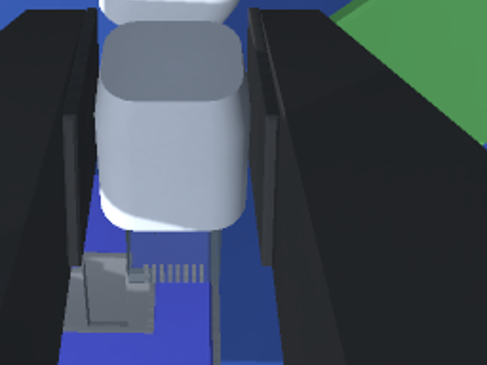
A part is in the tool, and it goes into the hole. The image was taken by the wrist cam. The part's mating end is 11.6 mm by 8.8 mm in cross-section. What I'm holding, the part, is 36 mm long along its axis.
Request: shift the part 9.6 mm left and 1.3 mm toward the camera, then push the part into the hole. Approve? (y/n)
Yes. It's already straight, so go ahead.
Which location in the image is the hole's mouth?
(101, 298)
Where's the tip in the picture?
(174, 260)
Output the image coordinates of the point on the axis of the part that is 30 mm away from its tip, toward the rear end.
(172, 96)
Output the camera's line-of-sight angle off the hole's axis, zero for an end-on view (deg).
32 deg
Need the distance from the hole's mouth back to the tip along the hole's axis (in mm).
5.3 mm
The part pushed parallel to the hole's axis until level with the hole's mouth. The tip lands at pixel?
(174, 284)
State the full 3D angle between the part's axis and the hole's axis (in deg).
0 deg
